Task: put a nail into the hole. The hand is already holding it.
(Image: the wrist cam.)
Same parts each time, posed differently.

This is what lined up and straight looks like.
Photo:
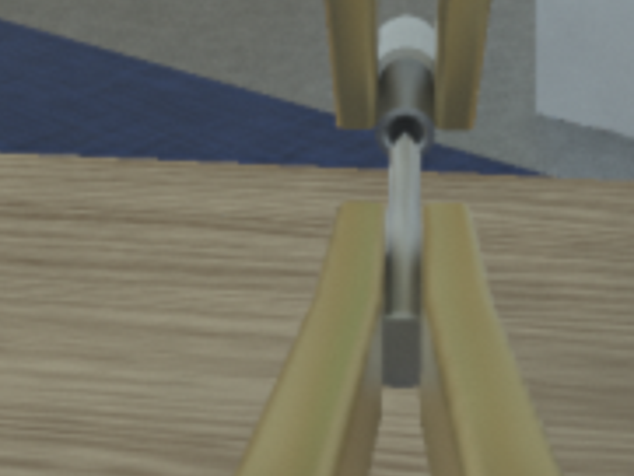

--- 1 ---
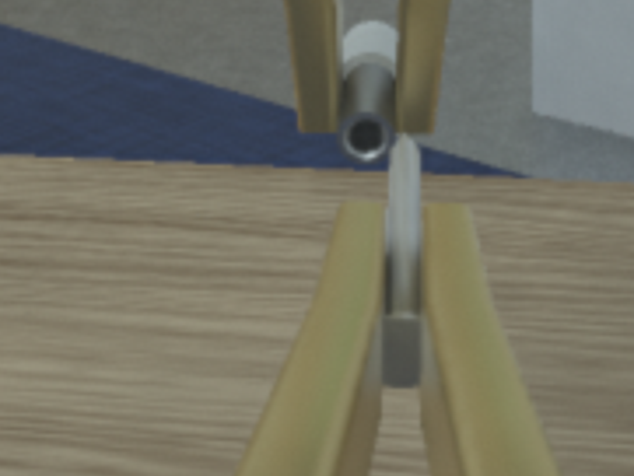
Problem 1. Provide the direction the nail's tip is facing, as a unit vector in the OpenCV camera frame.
[0.01, -0.42, 0.91]
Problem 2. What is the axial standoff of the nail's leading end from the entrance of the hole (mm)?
2.9

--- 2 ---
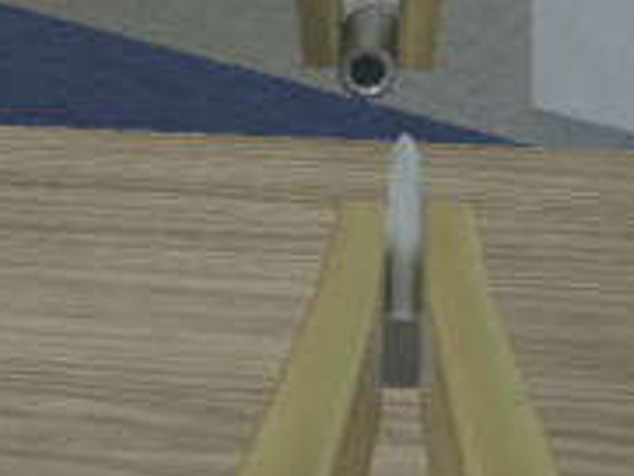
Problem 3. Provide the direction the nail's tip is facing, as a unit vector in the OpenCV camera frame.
[0.01, -0.42, 0.91]
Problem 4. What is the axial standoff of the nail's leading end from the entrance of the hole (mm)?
9.7

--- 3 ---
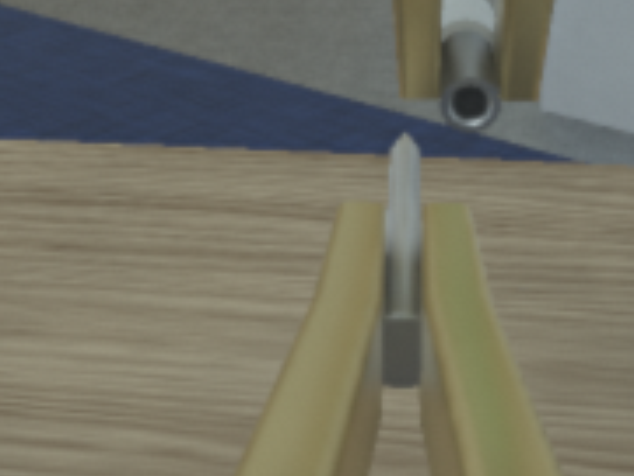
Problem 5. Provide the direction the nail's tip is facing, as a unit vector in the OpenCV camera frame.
[0.01, -0.42, 0.91]
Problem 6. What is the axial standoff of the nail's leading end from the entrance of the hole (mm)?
0.2

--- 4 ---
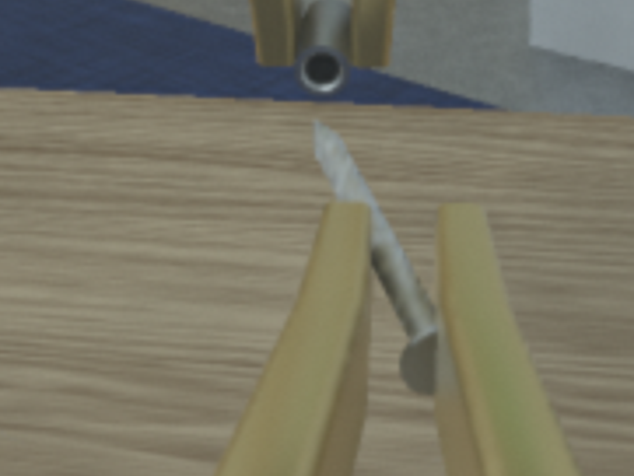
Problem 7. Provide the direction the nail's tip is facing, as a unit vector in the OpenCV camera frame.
[-0.32, -0.47, 0.82]
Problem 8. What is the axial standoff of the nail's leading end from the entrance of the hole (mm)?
16.9

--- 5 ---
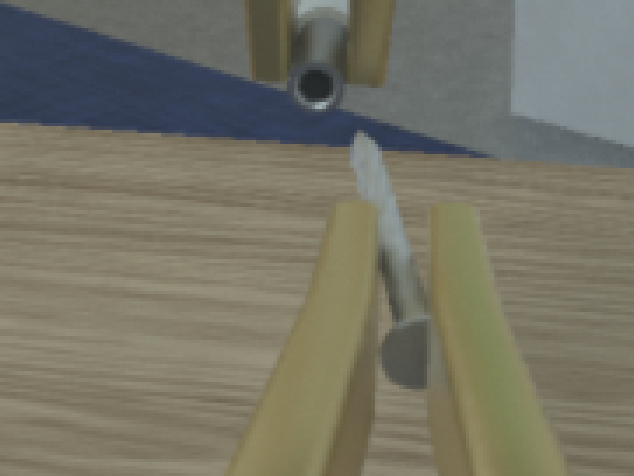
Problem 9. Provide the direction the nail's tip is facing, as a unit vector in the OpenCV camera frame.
[-0.16, -0.43, 0.89]
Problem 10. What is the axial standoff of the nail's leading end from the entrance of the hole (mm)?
9.0

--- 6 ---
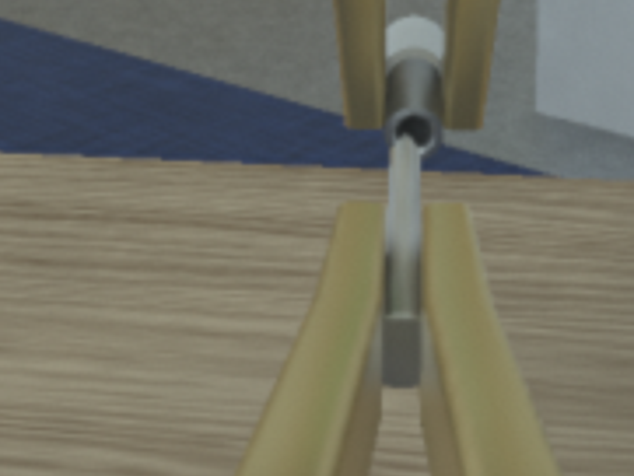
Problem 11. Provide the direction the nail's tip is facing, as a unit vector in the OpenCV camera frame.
[0.01, -0.42, 0.91]
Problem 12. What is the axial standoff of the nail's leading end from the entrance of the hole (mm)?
0.2
